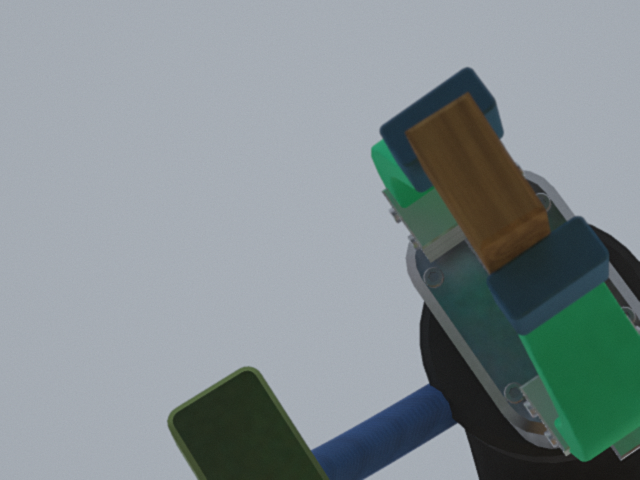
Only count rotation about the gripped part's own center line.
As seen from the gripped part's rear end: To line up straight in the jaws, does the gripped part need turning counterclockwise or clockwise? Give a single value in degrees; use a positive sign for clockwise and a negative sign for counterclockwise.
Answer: 3
